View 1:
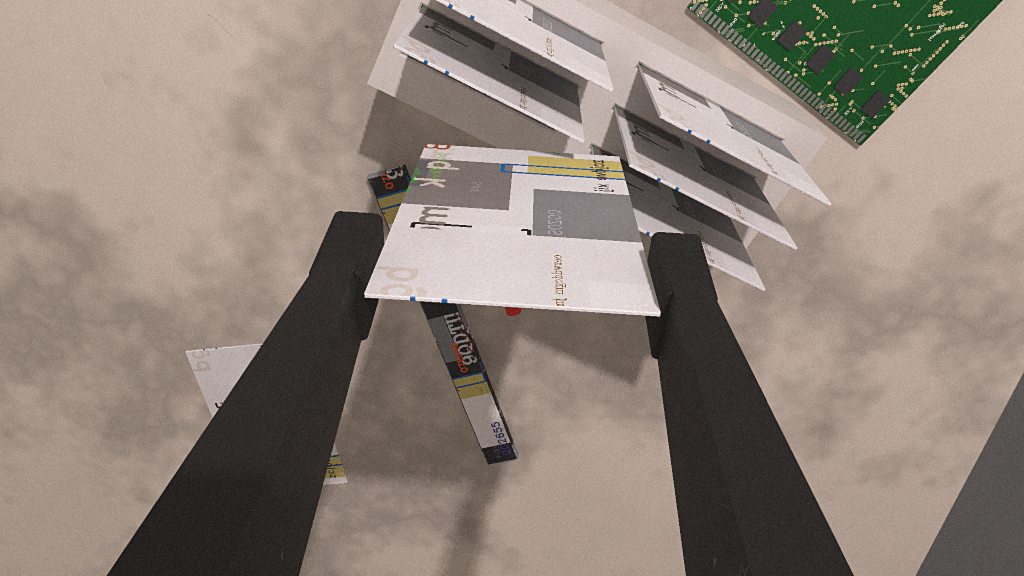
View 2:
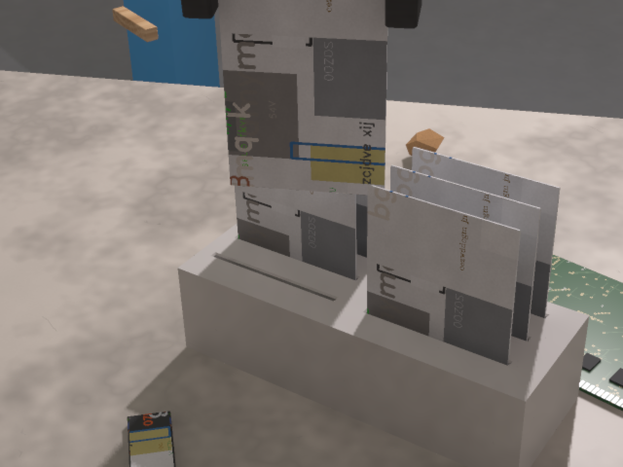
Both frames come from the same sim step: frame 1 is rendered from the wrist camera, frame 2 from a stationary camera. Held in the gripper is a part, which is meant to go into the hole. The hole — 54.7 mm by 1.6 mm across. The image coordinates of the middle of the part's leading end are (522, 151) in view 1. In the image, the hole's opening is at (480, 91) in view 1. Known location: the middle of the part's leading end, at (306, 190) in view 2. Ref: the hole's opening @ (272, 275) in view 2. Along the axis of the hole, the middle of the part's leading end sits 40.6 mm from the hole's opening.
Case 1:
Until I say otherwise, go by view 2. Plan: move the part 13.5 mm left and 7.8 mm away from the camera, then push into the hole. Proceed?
Not yet. Turn the part 23° clockwise, as seen from its back end. Then make that move, and guide it straight in.
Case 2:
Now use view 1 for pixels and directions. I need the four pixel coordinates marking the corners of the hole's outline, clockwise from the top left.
(405, 50), (554, 126), (552, 130), (403, 55)
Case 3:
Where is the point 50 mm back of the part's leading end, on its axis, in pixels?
(517, 224)
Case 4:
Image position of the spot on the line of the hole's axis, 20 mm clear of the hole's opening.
(475, 109)
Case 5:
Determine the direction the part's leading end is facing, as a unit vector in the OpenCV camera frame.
[0.02, -0.48, 0.88]
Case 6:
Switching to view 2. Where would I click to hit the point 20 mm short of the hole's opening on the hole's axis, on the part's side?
(270, 230)
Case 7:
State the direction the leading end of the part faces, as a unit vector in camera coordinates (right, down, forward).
[0.02, 0.85, 0.52]
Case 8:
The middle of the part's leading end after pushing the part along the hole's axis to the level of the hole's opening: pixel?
(309, 286)
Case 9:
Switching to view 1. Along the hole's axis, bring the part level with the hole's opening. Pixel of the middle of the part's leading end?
(525, 108)
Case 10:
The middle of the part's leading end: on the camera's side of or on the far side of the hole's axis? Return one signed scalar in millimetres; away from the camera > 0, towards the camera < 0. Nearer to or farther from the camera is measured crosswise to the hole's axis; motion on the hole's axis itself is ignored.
+3.0
